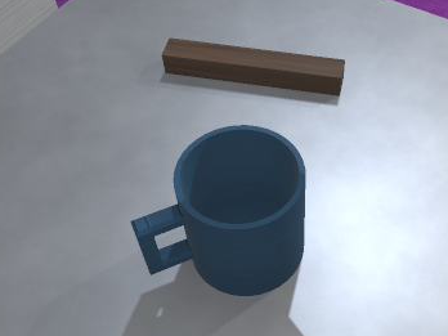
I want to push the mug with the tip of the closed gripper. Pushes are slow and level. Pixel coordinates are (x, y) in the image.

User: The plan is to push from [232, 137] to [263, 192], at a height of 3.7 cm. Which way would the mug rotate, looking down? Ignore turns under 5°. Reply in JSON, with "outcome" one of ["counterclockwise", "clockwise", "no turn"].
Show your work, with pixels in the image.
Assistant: In the image, it goes mostly down.
The center of mass is at [235, 221]. Projected to the push's height, it's at [234, 216].
The push's line passes right of the center of mass.
Pushing down, right of the center of mass, turns it clockwise.
Answer: {"outcome": "clockwise"}
